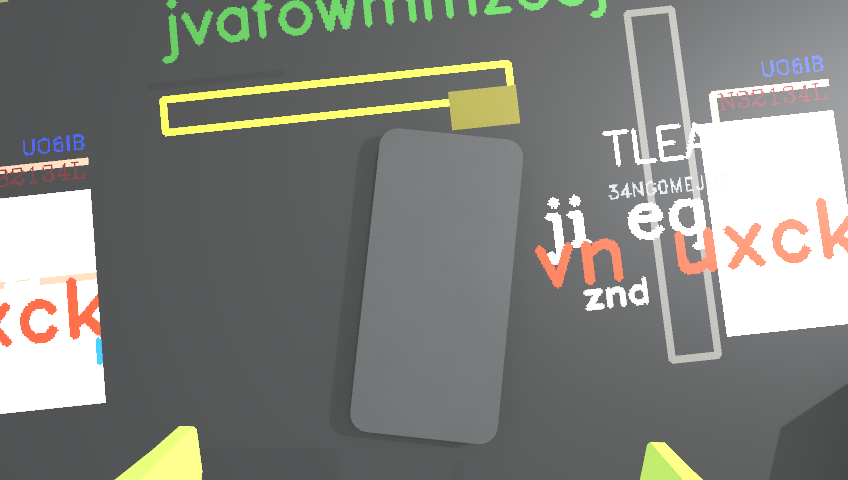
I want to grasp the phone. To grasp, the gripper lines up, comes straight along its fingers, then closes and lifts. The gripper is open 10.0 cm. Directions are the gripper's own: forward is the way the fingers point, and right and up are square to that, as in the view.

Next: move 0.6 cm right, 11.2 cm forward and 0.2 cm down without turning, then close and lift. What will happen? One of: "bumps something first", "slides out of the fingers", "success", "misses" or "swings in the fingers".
success

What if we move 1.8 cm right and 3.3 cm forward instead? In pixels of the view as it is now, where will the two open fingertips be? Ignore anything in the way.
(312, 372) and (656, 383)

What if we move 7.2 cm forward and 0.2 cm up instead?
(290, 306) and (560, 315)
